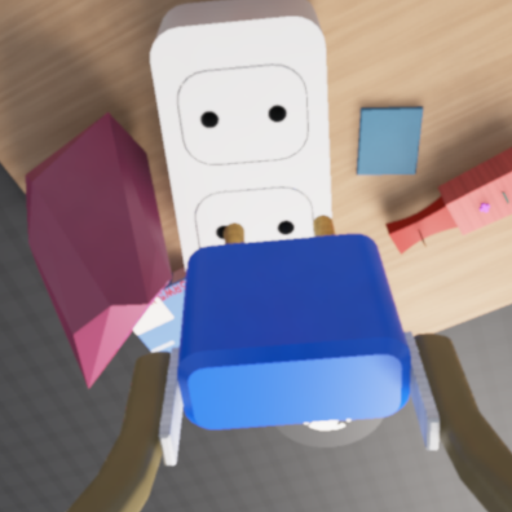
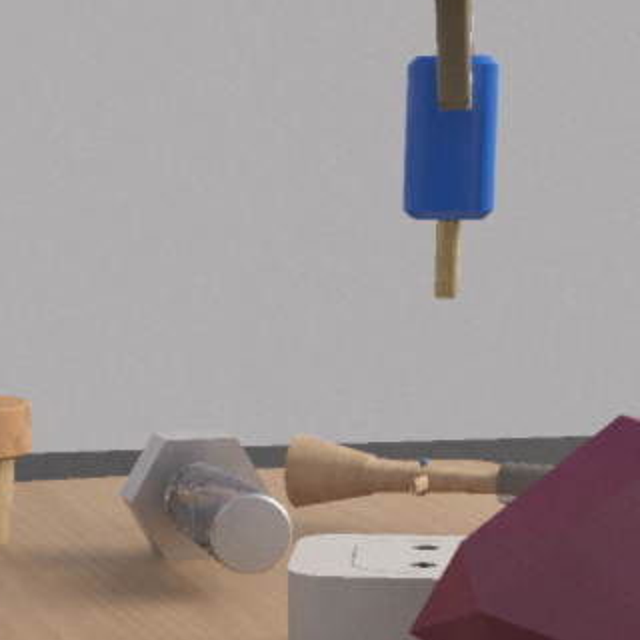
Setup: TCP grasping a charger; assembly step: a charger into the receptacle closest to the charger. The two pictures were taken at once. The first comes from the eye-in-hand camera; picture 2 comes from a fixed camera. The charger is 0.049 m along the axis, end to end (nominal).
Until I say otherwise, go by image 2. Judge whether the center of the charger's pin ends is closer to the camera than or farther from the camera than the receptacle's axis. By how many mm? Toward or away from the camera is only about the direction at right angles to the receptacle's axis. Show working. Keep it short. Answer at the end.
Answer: Image 2: leading end at x=446, y=294, receptacle at x=424, y=556
Image 1: leading end at x=278, y=225, receptacle at x=243, y=116
Let g be the gap along the axis, d the offset away from image 2's camera, and s the offset to the right in image 2
s ≈ 3.7 mm
In image 2 it looks 53.9 mm out along the axis: 0.98 g + 0.19 d = 53.9
In image 1 it looks 7.9 mm across the axis (right is positive): 0.99 d + 0.13 s = 7.9
Solving: g = 53.5 mm, d = 7.5 mm
Final answer: 7.5 mm farther

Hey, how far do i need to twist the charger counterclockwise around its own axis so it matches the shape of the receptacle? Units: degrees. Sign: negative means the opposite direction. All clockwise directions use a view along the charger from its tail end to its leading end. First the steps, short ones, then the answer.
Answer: Across its leading end, its midline runs from x=435, y=294 to x=456, y=294
Matched to the receptacle, that would run from x=435, y=294 to x=456, y=294
So it's rolled about 0°
Final answer: 0

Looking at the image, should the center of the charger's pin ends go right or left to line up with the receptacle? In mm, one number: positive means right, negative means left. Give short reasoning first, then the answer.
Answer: Leading end at x=446, y=294, receptacle at x=424, y=556
Gap along the axis ≈ 53.4 mm
Pushed straight in, it lands at x=443, y=549
Its miss has a component of 18.6 px right
Scale that way ≈ 5.03 px/mm
Offset = 18.6 / 5.03 = 3.7 mm
Final answer: -3.7
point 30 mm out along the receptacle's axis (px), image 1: x=242, y=165
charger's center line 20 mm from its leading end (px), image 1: x=284, y=282
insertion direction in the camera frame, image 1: [0.01, -0.52, 0.86]
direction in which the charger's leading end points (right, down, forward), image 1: [0.00, -0.53, 0.84]
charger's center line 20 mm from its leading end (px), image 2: x=449, y=196
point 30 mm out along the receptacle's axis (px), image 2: x=426, y=412
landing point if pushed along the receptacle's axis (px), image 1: x=271, y=125

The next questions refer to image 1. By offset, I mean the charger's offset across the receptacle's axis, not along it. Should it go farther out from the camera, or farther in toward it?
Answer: Farther in toward the camera, 3.1 mm.

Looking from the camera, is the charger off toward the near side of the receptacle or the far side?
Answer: Far side
